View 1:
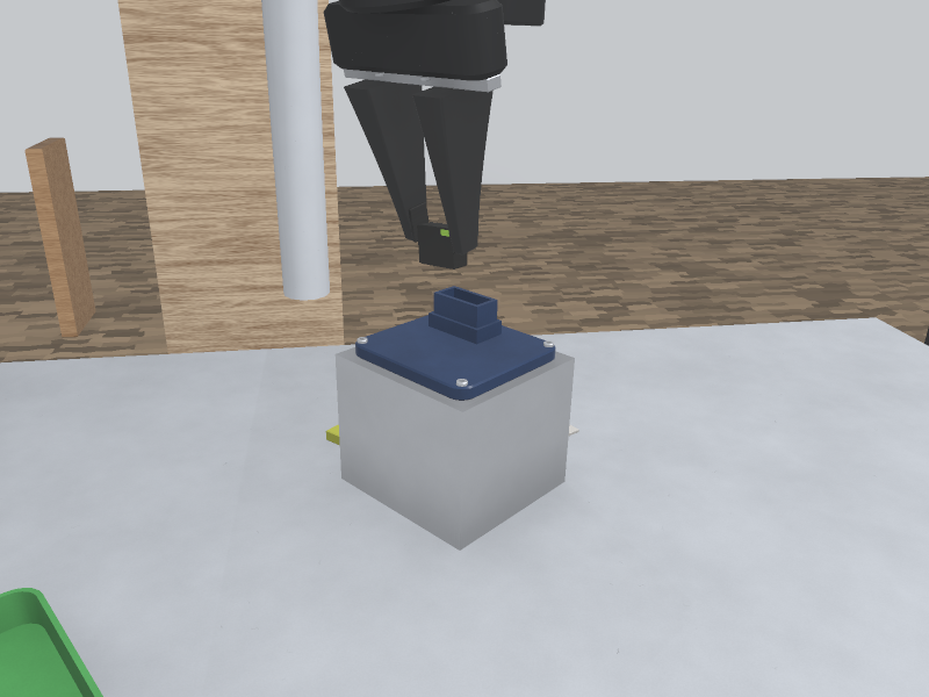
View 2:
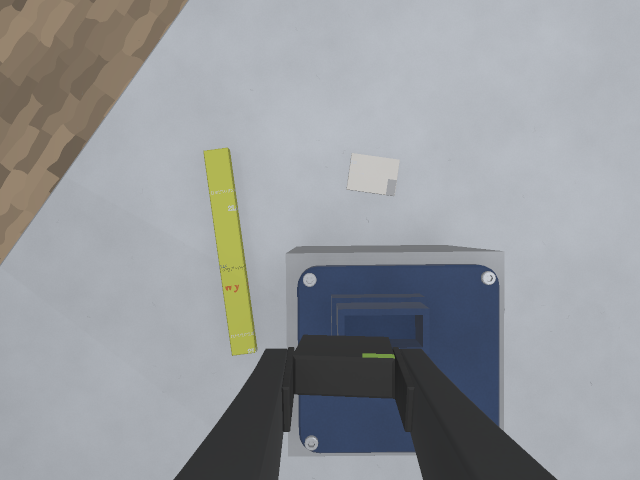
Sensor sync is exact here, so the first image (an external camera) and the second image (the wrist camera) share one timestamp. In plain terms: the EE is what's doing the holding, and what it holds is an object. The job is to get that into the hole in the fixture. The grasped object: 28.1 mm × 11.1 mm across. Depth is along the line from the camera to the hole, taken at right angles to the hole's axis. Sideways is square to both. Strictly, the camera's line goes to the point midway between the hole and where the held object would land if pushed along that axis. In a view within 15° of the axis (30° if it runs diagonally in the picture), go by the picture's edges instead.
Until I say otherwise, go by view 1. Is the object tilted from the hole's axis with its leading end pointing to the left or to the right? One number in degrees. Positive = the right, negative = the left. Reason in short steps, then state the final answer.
Leading end at [443, 264]
20 mm back along its center line: [441, 230]
If it were straight, that would be at [443, 230]
The difference has a component of 2.4 px to the left
At about 1.77 px/mm, that's 2.4 / 1.77 = 1.4 mm
Its tail end leans asin(1.4 / 20) = 4° that way, so its leading end points to the right
=> 4

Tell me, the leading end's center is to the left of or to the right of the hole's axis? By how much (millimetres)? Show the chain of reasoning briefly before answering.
Leading end at [443, 264], hole at [465, 296]
Gap along the axis ≈ 15.5 mm
Pushed straight in, it lands at [443, 290]
Its miss has a component of 22.2 px to the left
Scale that way ≈ 1.74 px/mm
Offset = 22.2 / 1.74 = 12.8 mm
=> 12.8 mm left

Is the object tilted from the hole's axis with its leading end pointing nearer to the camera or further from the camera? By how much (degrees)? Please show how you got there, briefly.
If it were straight, the object would be seen about 73° from end-on
It's seen about 77° from end-on
Its tail end leans 77 - 73 = 4° further from the camera, so its leading end points nearer to the camera
=> 4° nearer

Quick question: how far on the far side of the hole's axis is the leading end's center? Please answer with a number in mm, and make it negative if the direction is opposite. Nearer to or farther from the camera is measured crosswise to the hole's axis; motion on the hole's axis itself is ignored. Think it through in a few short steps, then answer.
View 1: leading end at [443, 264], hole at [465, 296]
View 2: leading end at [345, 351], hole at [383, 331]
Let g be the gap along the axis, d the offset away from view 1's camera, and s the offset to the right in view 1
s ≈ -12.8 mm
In view 1 it looks 17.5 mm out along the axis: 0.94 g + 0.33 d + 0.01 s = 17.5
In view 2 it looks -1.2 mm out along the axis: 0.3 g - 0.93 d - 0.19 s = -1.2
Solving: g = 15.6 mm, d = 8.9 mm
=> 8.9
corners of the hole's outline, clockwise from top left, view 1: [439, 292], [454, 287], [491, 299], [477, 304]
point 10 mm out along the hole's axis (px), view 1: [465, 279]
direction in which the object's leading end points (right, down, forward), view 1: [0.05, 0.94, 0.33]
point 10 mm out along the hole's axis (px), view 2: [388, 339]
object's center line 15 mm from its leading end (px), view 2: [344, 367]
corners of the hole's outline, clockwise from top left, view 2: [344, 315], [423, 314], [423, 347], [344, 348]
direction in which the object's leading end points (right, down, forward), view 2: [0.10, -0.02, 1.00]
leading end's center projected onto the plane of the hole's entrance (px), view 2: [342, 338]

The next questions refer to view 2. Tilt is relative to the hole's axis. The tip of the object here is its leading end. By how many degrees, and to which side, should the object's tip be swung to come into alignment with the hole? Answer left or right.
5 degrees, left

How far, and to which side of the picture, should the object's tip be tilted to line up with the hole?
5° to the left
